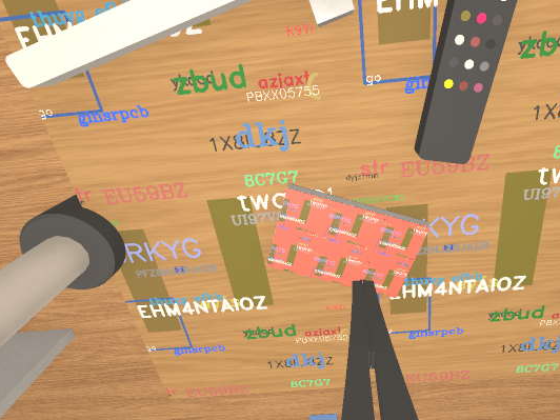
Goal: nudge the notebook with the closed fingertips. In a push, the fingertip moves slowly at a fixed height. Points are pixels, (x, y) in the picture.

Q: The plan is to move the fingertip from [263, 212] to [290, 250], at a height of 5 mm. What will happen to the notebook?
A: It slides, and turns counterclockwise by about 15° (seen from above).

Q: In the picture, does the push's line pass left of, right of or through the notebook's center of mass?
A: Left of it

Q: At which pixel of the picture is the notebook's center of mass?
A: [345, 243]

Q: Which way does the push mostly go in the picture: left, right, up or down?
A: down
